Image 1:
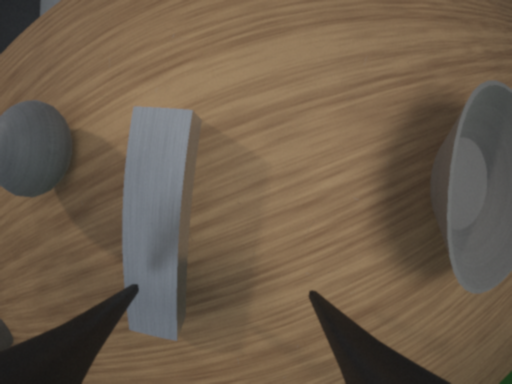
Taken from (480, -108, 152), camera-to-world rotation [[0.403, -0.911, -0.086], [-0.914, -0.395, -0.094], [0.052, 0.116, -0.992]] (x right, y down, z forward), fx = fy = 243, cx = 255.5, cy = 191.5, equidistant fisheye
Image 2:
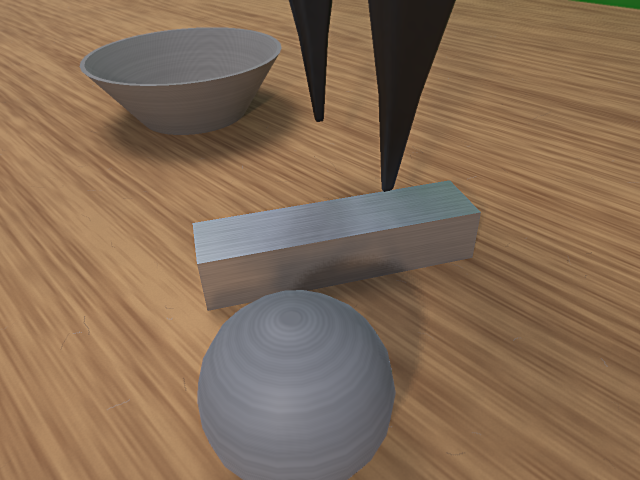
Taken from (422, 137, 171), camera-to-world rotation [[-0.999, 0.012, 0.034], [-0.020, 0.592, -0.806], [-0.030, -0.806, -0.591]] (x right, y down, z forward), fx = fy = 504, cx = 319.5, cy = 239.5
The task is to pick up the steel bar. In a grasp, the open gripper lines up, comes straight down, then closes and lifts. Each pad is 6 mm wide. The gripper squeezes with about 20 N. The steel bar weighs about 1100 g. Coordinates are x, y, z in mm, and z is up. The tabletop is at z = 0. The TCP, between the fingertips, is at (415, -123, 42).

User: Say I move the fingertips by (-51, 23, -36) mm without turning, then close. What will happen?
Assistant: It swings in the fingers, since they grip too far from its center of mass.

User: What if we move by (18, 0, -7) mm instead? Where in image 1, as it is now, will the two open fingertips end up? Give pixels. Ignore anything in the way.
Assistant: (150, 256) and (320, 260)

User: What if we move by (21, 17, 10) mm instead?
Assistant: (110, 247) and (303, 255)

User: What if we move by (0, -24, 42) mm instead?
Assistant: (156, 359) and (376, 351)
